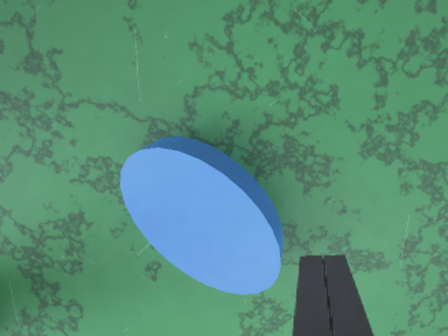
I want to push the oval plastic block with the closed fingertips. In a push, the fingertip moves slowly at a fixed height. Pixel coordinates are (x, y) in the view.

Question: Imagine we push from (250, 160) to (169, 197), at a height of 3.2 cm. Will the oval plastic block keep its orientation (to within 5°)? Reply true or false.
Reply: false
